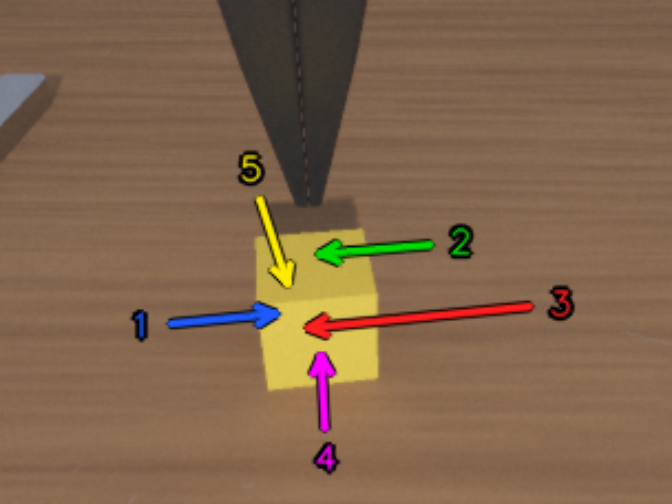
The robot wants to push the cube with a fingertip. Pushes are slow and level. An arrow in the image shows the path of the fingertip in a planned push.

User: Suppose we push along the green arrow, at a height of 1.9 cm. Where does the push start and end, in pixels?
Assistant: From (430, 244) to (320, 254)

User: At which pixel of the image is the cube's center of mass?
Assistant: (316, 307)

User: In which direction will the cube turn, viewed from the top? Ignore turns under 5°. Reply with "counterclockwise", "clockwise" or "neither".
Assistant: counterclockwise
